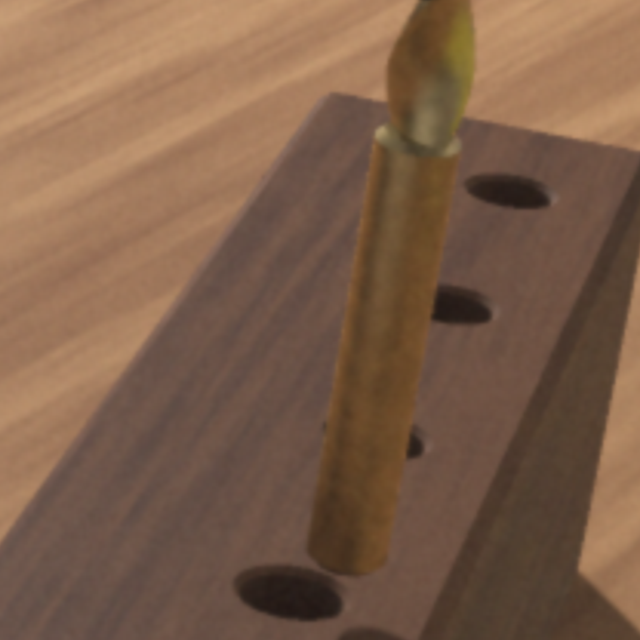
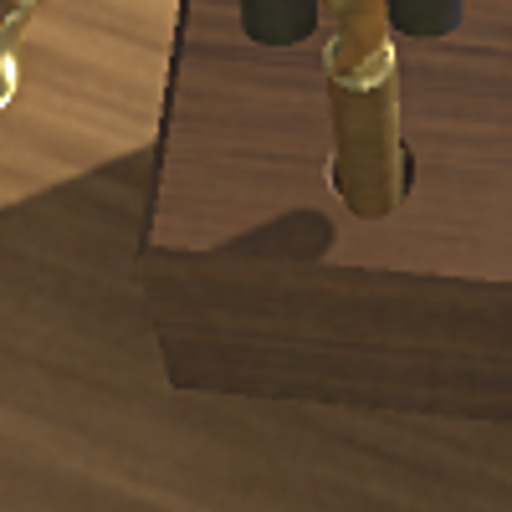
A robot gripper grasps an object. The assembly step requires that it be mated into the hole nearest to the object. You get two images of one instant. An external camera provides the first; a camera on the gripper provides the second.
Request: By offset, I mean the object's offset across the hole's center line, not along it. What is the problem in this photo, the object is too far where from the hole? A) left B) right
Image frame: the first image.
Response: B
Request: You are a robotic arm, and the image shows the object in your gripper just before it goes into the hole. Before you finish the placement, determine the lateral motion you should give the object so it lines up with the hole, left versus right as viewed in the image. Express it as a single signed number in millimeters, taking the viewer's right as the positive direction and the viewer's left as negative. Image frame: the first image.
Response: -3.0 mm
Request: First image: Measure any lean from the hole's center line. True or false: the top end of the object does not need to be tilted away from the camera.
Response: False
